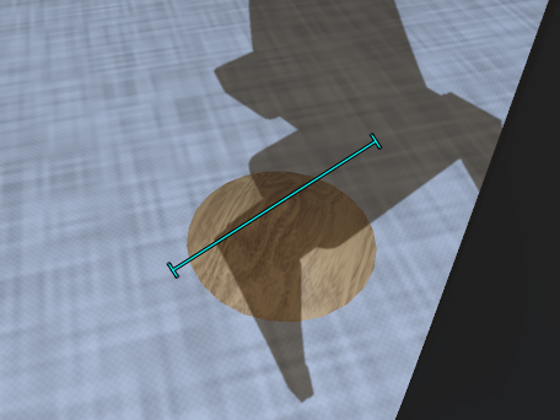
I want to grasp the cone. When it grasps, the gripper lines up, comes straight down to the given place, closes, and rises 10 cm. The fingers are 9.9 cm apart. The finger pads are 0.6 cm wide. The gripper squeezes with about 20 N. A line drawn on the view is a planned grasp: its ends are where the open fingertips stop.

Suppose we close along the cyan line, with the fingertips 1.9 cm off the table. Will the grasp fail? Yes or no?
Yes
